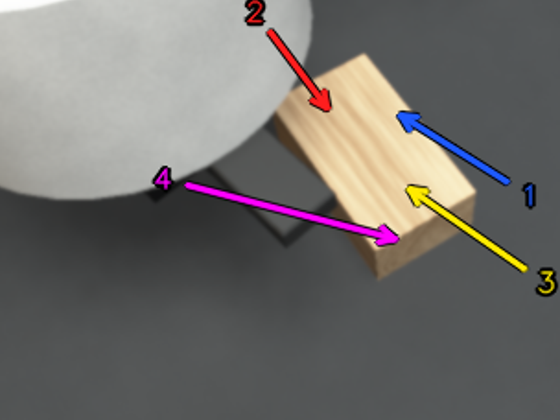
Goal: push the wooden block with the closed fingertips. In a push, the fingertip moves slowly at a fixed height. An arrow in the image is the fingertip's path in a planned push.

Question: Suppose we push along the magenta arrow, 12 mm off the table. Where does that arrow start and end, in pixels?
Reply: From (187, 185) to (394, 238)

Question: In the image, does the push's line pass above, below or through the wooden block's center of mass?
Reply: Below it

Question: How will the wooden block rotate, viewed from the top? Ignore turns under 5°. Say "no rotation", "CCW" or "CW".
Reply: CCW
